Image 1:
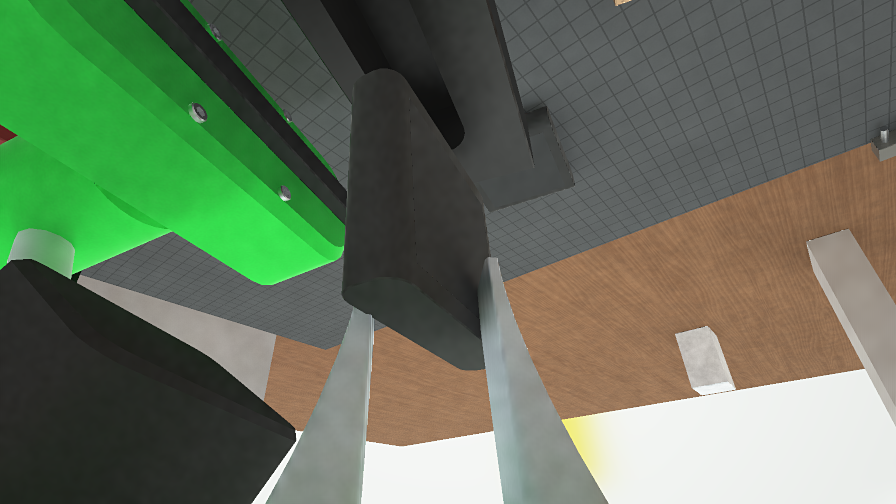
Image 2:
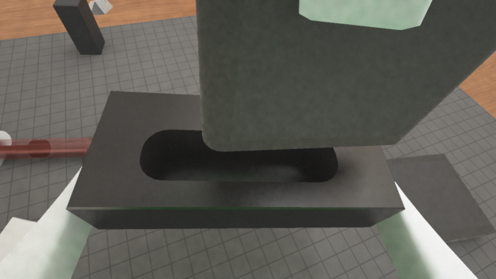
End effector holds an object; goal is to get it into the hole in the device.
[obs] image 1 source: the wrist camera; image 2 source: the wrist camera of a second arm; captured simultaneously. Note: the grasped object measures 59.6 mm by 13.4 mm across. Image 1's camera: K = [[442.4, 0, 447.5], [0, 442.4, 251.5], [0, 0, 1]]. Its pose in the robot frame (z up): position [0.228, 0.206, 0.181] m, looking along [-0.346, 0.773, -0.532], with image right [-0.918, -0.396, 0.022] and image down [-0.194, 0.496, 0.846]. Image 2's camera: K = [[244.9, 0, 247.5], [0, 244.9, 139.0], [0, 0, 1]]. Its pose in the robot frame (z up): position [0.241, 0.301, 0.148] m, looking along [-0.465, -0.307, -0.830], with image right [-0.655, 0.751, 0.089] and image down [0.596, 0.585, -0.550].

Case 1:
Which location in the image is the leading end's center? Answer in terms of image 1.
(427, 154)
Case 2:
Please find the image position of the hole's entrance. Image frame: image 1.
(401, 71)
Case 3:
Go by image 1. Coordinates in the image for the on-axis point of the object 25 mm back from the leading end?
(432, 228)
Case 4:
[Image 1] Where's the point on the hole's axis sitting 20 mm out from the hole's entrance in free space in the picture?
(399, 124)
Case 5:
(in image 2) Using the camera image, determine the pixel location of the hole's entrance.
(242, 155)
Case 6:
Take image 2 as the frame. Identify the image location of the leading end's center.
(306, 129)
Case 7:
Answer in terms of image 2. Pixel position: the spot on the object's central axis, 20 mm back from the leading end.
(333, 74)
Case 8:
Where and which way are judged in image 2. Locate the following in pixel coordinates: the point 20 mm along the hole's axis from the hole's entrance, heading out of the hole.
(249, 117)
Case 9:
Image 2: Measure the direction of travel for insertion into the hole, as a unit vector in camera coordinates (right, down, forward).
[-0.10, 0.55, 0.83]
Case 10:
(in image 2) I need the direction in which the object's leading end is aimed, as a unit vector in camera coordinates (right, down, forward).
[-0.12, 0.59, 0.80]
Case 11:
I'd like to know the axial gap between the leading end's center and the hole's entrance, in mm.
15 mm
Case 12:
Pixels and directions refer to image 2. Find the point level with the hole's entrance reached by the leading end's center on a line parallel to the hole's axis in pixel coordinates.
(293, 154)
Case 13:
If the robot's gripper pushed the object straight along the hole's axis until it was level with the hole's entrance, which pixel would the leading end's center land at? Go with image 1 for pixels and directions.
(427, 117)
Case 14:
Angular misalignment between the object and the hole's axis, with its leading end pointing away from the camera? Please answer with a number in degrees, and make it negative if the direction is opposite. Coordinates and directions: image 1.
0
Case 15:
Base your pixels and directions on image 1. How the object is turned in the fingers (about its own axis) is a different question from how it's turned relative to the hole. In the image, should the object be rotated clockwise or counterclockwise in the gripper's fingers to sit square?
clockwise
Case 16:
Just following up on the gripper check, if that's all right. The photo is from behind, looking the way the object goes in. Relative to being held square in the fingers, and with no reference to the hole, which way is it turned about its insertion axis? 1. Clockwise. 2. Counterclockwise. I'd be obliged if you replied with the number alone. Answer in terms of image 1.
2
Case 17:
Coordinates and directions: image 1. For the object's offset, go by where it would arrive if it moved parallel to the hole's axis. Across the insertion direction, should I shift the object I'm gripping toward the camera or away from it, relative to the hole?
I should shift it toward the camera.
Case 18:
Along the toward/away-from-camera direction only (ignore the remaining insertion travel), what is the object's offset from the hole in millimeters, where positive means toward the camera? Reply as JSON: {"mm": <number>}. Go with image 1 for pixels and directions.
{"mm": -16}
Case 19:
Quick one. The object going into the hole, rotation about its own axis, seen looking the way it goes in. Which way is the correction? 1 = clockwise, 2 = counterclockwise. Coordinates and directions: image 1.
1
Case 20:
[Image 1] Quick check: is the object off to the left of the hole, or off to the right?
It's off to the right.
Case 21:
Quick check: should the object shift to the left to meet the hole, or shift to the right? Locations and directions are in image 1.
It should shift to the left.
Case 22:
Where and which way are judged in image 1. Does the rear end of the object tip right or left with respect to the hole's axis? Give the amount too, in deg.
right, 3°
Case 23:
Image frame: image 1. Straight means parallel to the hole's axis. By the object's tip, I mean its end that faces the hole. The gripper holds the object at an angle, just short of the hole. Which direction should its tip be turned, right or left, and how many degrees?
Right, 3 degrees
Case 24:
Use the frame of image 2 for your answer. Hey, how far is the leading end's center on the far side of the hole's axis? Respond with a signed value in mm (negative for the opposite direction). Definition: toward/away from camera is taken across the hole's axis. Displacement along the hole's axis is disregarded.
7
